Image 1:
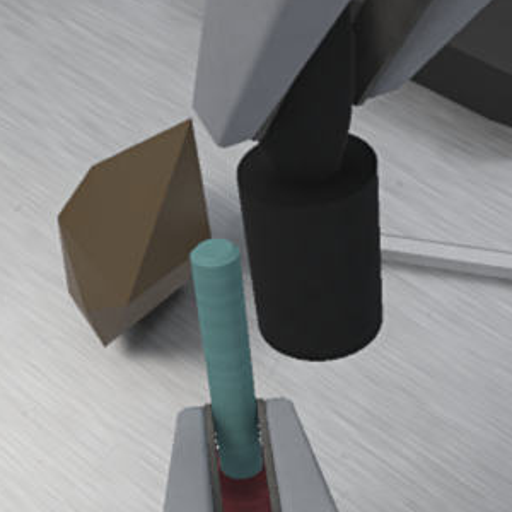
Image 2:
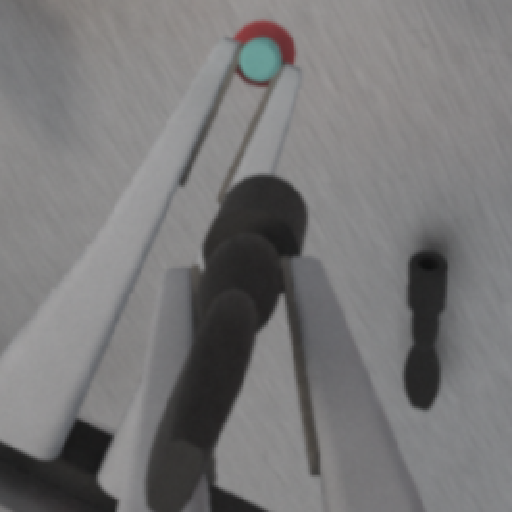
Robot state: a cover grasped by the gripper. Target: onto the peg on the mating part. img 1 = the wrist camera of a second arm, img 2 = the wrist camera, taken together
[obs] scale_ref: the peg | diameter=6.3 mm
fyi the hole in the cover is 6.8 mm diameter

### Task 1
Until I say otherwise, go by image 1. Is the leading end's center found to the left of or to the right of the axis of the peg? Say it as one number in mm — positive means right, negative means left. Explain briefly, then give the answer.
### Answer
Leading end at (319, 319), peg at (214, 248)
Gap along the axis ≈ 2.2 mm
Pushed straight on, it lands at (320, 336)
Its miss has a component of 96.6 px right
Scale that way ≈ 8.68 px/mm
Offset = 96.6 / 8.68 = 11.1 mm
Answer: 11.1

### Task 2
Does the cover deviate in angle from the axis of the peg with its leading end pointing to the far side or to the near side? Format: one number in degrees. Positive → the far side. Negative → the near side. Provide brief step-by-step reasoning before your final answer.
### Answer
Leading end at (319, 319)
20 mm back along its center line: (305, 162)
If it were straight, that would be at (309, 148)
The difference has a component of 12.0 px to the near side
At about 4.77 px/mm, that's 12.0 / 4.77 = 2.5 mm
Its back end leans asin(2.5 / 20) = 7° that way, so its leading end points to the far side
Answer: 7

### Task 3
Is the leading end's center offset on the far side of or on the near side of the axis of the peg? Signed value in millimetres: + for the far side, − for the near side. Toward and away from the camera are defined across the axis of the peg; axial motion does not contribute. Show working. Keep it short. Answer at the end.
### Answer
Leading end at (319, 319), peg at (214, 248)
Gap along the axis ≈ 2.2 mm
Pushed straight on, it lands at (320, 336)
Its miss has a component of 97.2 px to the near side
Scale that way ≈ 4.77 px/mm
Offset = 97.2 / 4.77 = 20.4 mm
Answer: -20.4

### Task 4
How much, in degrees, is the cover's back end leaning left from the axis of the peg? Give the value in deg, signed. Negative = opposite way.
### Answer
2
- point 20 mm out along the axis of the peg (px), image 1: (195, 101)
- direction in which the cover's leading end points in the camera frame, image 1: [0.21, 0.76, 0.62]
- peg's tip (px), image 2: (260, 60)
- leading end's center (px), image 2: (264, 215)
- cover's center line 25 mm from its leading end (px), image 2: (246, 268)
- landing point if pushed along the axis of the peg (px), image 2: (264, 213)

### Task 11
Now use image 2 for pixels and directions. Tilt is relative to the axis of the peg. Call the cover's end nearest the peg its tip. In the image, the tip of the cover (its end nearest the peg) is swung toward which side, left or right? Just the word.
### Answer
right

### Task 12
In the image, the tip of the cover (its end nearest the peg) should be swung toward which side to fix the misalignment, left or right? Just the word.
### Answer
left
